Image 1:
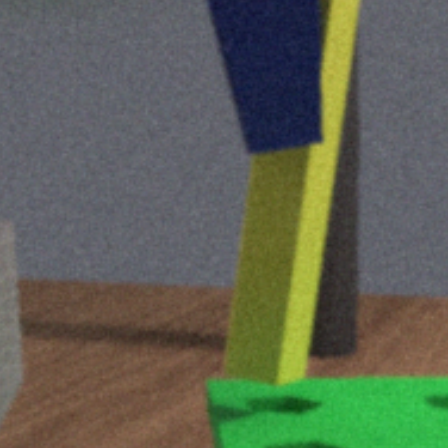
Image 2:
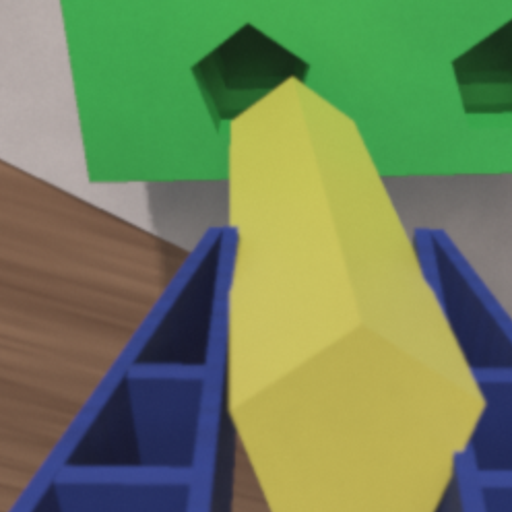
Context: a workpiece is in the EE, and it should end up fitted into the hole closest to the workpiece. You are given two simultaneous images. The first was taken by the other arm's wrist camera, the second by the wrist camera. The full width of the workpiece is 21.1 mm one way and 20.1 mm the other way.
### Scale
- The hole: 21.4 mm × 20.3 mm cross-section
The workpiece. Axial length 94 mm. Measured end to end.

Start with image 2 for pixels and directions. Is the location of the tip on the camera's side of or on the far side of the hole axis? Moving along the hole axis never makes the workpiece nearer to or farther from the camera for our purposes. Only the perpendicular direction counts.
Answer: far side

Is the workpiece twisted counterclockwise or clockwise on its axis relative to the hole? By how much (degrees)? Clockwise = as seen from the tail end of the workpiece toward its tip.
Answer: 2 deg clockwise

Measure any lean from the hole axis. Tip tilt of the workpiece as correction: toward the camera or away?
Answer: As correction, the tip should be tilted 7° toward the camera.

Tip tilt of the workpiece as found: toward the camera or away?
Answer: As found, the tip is tilted 7° away from the camera.

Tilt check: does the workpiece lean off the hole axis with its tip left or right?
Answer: left

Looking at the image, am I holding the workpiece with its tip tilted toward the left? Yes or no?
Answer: Yes
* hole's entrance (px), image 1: (283, 404)
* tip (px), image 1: (260, 372)
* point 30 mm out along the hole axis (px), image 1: (284, 289)
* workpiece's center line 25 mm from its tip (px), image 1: (274, 275)
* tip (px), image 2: (292, 141)
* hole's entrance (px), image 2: (251, 85)
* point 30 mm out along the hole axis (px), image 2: (242, 151)
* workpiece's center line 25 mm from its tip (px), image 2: (301, 186)
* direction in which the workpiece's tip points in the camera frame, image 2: [-0.06, -0.44, 0.89]
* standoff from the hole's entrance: 10 mm
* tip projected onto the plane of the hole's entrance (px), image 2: (292, 120)
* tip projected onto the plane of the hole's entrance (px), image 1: (259, 411)
